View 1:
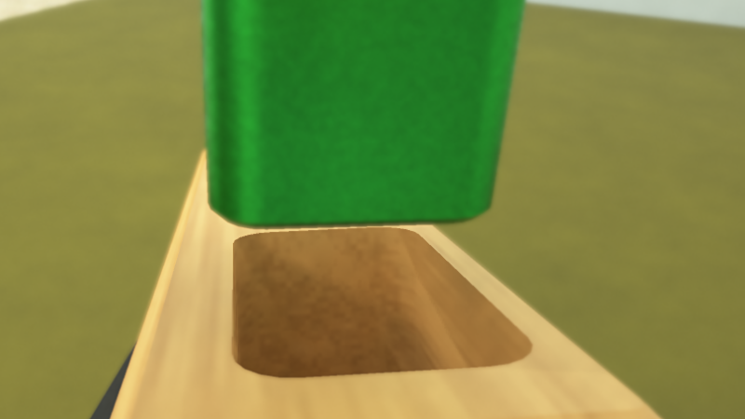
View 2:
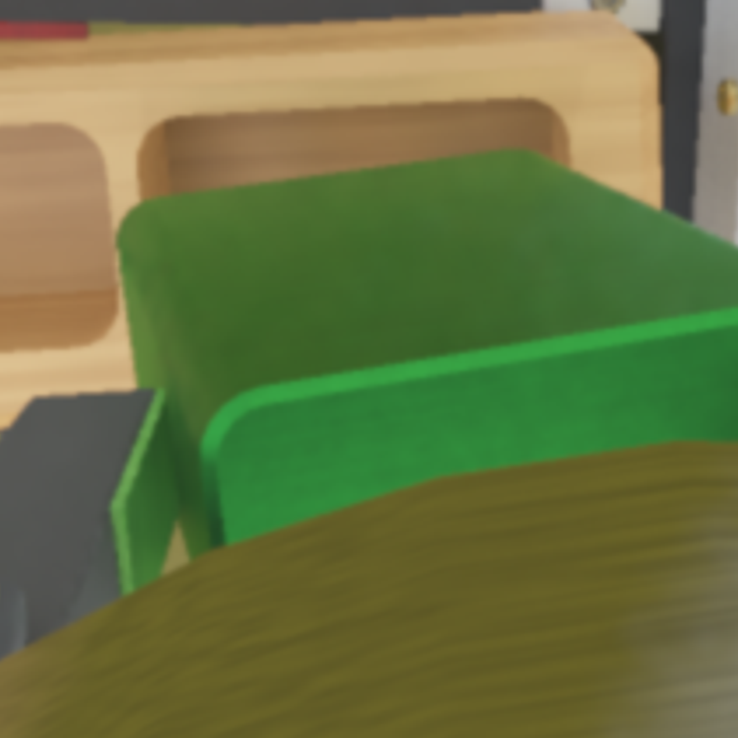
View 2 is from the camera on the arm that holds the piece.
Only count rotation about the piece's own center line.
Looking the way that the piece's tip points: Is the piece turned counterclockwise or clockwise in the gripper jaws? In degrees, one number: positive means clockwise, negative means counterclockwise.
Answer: -2.8
